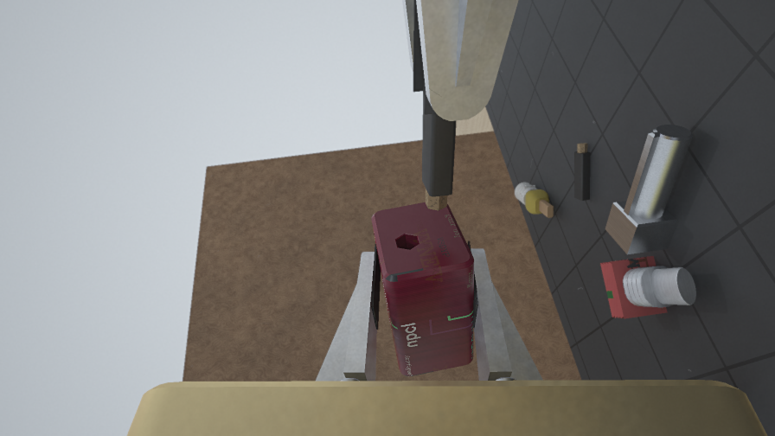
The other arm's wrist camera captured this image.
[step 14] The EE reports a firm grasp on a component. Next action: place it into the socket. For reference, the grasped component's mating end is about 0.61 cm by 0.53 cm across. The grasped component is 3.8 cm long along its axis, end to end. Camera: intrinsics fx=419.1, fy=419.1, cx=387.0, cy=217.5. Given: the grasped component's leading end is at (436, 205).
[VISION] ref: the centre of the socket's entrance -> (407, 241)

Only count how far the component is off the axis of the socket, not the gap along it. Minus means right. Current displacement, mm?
-8.8 mm
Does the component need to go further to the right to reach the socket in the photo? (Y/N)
N
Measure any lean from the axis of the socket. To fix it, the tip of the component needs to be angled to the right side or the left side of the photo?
It needs to be angled to the right side.
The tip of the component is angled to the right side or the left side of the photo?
It is angled to the left side.
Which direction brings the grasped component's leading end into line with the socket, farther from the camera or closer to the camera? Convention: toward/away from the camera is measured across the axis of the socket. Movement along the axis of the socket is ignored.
closer
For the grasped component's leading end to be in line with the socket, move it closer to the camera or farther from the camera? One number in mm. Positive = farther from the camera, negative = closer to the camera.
-3.1
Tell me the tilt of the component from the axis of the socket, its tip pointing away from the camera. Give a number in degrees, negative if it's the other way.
-5.2
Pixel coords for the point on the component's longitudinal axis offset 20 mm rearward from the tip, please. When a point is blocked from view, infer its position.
(438, 136)
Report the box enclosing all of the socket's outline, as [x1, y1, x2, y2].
[396, 233, 419, 249]
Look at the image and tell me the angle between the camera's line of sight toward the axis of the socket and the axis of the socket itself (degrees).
49.9 deg
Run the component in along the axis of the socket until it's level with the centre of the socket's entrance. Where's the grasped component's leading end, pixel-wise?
(437, 231)
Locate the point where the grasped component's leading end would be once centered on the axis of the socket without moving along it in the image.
(404, 214)
